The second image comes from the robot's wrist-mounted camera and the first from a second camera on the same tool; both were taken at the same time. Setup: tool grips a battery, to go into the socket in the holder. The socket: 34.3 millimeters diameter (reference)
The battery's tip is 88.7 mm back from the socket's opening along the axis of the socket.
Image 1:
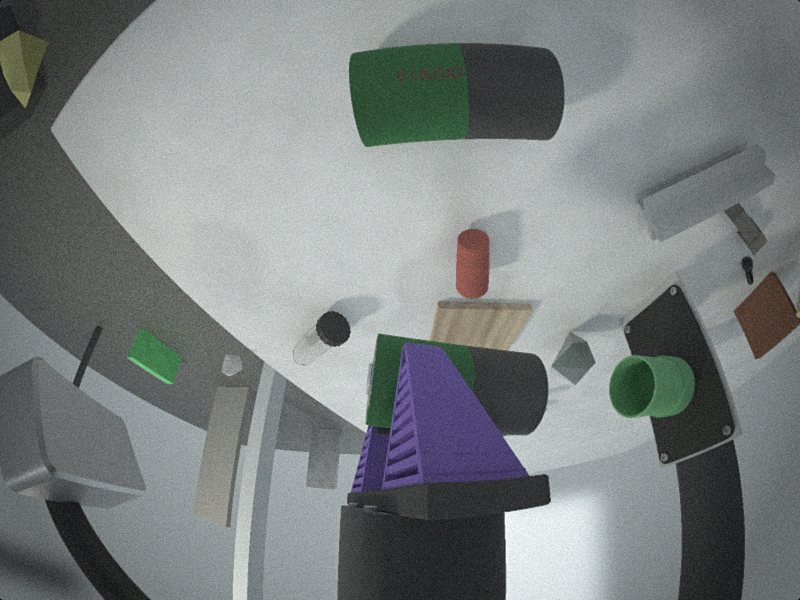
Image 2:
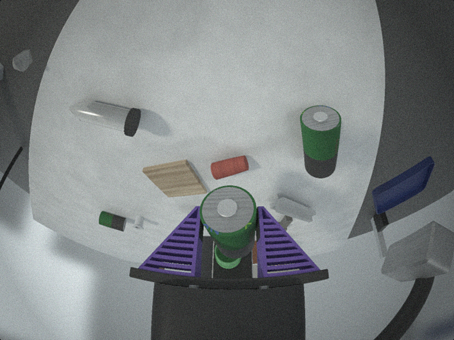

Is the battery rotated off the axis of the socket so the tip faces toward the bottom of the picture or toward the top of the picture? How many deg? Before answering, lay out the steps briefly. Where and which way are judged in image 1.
Tip at (526, 394)
50 mm back along its center line: (401, 383)
If it were straight, that would be at (404, 385)
The difference has a component of 1.4 px toward the top of the picture
At about 2.86 px/mm, that's 1.4 / 2.86 = 0.5 mm
Its back end leans asin(0.5 / 50) = 1° that way, so its tip points toward the bottom of the picture
Answer: 1° down
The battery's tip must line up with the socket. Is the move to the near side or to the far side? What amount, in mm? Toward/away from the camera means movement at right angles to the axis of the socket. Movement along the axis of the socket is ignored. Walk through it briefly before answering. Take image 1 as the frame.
Tip at (526, 394), socket at (631, 386)
Gap along the axis ≈ 88.7 mm
Pushed straight in, it lands at (643, 394)
Its miss has a component of 12.9 px to the near side
Scale that way ≈ 1.34 px/mm
Offset = 12.9 / 1.34 = 9.6 mm
Answer: 9.6 mm to the far side
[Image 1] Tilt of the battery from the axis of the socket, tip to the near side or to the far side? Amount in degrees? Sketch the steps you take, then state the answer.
Tip at (526, 394)
50 mm back along its center line: (401, 383)
If it were straight, that would be at (404, 385)
The difference has a component of 4.6 px to the far side
At about 0.72 px/mm, that's 4.6 / 0.72 = 6.4 mm
Its back end leans asin(6.4 / 50) = 7° that way, so its tip points to the near side
Answer: 7° to the near side
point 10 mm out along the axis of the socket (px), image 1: (622, 386)
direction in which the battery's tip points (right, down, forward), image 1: [0.99, 0.15, 0.08]
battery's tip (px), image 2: (235, 240)
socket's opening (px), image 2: (228, 250)
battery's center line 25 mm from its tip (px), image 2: (233, 230)
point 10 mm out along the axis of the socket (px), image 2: (228, 249)
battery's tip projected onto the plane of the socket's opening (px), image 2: (233, 256)
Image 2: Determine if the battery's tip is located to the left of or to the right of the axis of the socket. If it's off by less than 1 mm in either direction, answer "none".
right
